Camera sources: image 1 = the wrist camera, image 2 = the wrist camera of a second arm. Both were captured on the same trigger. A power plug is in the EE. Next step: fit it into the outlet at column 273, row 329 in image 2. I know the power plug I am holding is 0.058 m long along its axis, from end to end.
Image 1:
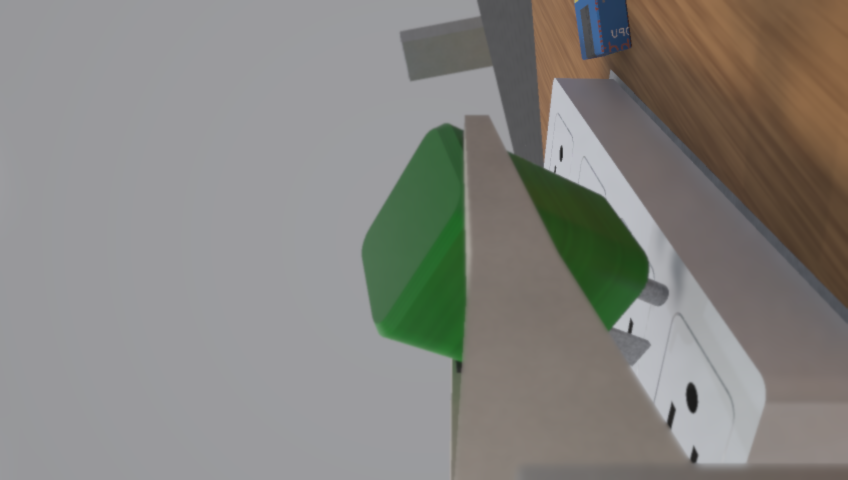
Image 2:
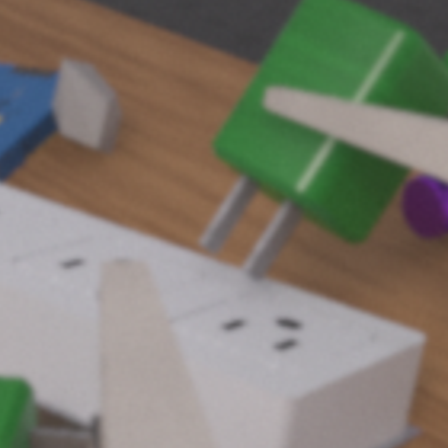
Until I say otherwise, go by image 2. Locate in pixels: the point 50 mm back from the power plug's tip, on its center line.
x=367, y=71
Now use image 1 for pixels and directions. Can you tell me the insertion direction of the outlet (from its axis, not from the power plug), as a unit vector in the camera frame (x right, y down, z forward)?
[1.00, 0.01, 0.03]
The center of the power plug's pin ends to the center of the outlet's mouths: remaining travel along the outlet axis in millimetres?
5.0 mm
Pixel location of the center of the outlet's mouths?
x=685, y=421
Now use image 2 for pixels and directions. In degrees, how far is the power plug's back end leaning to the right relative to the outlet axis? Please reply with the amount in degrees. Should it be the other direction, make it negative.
23
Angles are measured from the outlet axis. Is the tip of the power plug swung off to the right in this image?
No.
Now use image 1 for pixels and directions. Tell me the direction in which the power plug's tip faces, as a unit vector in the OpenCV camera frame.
[0.85, 0.33, 0.41]
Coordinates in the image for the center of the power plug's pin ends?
x=644, y=316
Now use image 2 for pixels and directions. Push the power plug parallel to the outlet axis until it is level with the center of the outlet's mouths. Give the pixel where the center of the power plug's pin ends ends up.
x=234, y=291
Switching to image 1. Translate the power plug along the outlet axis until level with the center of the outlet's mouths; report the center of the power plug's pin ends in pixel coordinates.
x=667, y=316
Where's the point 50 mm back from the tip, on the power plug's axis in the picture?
x=444, y=238
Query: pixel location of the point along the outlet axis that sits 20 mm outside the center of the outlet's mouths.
x=585, y=421
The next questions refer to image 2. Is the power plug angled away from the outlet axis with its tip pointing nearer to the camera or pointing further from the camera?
Nearer
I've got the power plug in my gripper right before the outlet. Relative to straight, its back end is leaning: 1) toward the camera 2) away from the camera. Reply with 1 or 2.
2
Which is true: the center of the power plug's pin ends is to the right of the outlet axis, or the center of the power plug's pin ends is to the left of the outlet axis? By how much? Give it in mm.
Left, 9.4 mm
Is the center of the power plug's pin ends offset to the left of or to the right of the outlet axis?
Left
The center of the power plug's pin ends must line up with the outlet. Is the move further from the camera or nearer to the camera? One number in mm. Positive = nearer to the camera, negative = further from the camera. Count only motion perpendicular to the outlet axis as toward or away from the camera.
19.9
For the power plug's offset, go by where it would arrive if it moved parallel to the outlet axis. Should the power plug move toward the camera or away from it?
toward
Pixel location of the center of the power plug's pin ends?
x=238, y=269
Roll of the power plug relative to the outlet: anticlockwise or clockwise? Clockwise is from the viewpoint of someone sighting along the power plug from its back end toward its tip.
Clockwise
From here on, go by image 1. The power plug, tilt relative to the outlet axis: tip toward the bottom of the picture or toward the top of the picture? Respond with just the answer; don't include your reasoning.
Down
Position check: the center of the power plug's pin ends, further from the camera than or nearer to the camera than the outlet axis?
Further
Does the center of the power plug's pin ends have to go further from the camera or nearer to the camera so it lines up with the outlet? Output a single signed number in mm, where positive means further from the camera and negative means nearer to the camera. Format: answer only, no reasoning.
-6.6
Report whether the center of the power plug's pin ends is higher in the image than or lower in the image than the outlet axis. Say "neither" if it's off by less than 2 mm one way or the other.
Higher
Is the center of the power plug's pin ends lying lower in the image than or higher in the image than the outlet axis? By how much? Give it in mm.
Higher, 21.0 mm
